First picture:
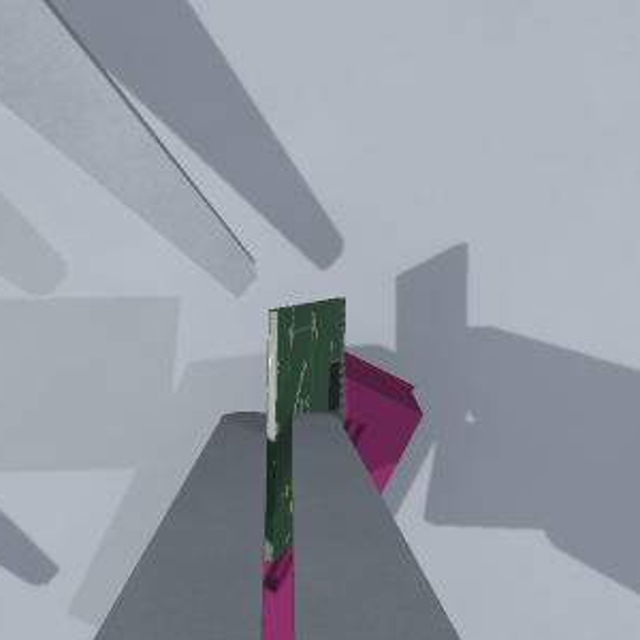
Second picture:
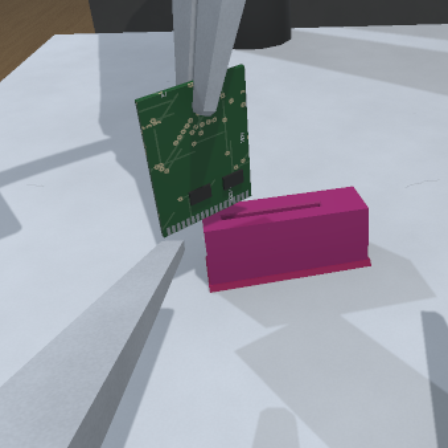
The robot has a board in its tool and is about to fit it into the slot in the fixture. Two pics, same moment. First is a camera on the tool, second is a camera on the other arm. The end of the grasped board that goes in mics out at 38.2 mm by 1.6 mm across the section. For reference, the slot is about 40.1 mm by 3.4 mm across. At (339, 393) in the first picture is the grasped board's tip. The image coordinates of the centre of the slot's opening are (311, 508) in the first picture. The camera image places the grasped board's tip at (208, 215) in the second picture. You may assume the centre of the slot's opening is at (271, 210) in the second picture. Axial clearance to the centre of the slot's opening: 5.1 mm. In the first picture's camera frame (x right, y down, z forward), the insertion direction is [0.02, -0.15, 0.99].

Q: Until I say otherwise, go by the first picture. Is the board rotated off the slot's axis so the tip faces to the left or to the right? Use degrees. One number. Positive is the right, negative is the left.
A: 12

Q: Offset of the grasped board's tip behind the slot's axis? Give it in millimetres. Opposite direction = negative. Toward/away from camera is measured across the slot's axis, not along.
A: -24.4

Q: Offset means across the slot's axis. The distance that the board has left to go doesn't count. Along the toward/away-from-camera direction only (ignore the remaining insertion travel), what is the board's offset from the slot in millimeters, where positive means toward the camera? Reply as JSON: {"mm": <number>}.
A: {"mm": 24.4}

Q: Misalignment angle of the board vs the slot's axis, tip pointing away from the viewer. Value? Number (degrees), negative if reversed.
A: 8

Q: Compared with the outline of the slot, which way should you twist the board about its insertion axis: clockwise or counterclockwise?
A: Twist it clockwise.

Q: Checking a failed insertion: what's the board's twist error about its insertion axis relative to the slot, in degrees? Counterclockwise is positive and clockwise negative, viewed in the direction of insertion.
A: 26°
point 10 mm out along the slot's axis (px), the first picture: (312, 524)
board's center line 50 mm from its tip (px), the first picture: (282, 429)
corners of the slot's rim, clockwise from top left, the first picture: (347, 420), (362, 427), (275, 594), (261, 587)
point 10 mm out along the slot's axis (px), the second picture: (270, 188)
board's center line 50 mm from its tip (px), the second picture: (194, 101)
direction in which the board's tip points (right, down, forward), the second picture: [-0.03, 0.76, 0.65]
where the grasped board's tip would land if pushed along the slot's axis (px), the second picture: (210, 227)
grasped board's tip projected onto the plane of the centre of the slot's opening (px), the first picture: (338, 388)

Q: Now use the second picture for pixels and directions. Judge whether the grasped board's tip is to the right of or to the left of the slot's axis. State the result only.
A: left
